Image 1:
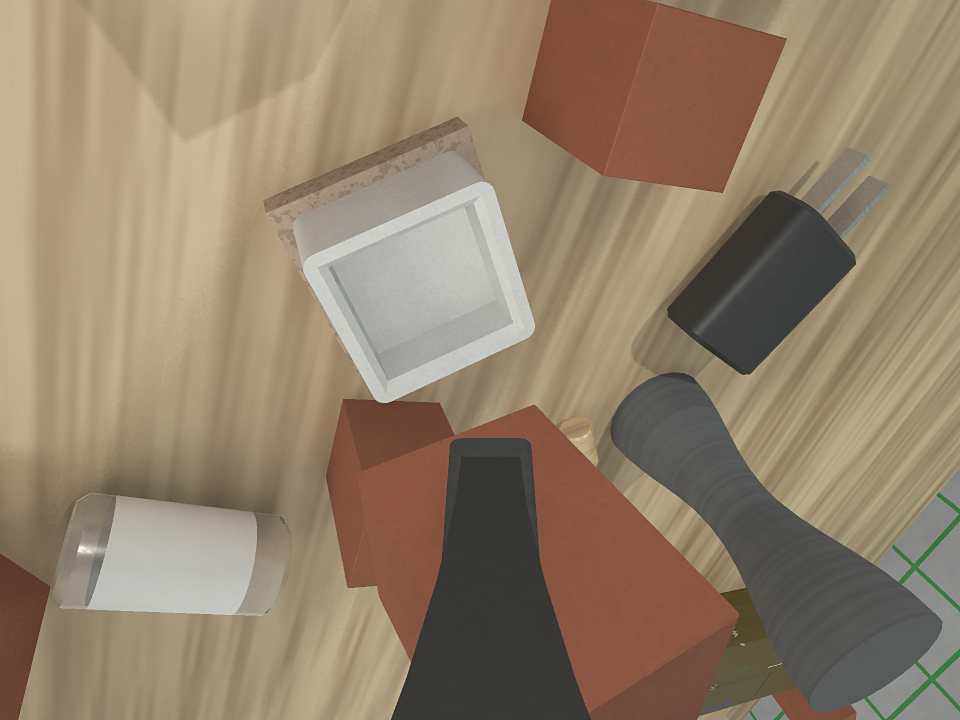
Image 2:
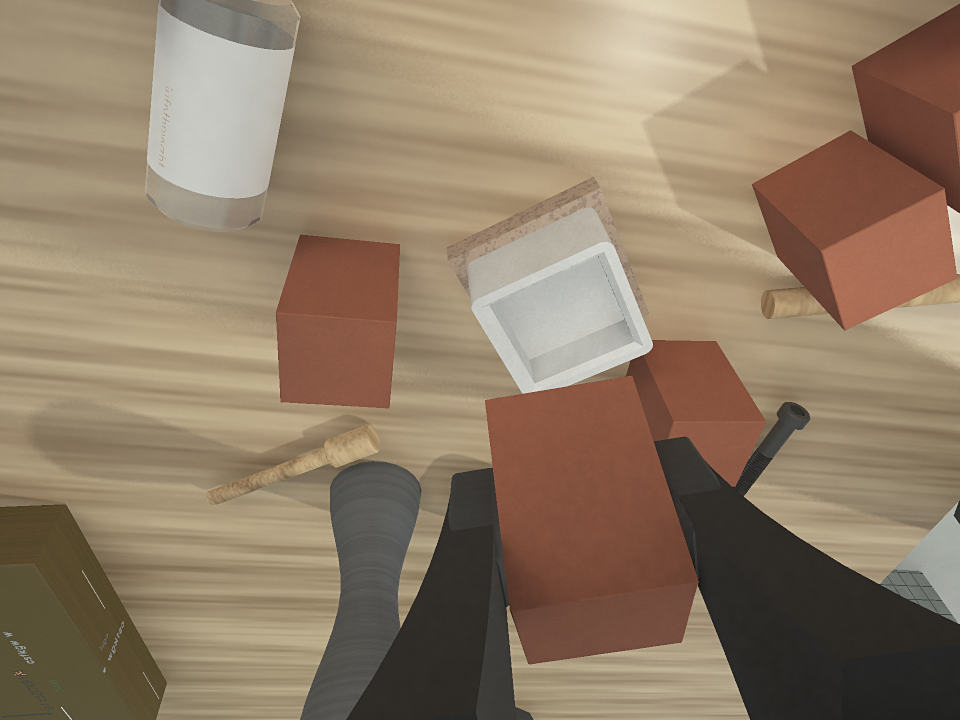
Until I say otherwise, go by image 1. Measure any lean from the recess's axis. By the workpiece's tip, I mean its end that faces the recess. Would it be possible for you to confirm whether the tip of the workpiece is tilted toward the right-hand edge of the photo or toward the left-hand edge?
It is tilted toward the left-hand edge.

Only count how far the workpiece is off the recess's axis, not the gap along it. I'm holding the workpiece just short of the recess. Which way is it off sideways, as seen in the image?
Left.

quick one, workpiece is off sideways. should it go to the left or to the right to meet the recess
to the right

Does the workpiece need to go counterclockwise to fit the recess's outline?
Yes

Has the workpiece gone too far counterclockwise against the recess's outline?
No

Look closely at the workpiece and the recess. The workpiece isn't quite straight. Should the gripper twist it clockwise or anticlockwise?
anticlockwise

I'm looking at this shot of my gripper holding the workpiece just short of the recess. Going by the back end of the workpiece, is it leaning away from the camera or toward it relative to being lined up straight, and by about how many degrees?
Away from the camera, 4°

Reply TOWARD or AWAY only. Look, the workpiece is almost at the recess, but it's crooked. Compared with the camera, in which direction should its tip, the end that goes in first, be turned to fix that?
AWAY

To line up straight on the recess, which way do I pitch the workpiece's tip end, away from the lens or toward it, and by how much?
Away from the lens, 4°

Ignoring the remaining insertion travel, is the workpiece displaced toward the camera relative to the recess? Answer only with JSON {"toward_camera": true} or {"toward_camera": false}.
{"toward_camera": false}
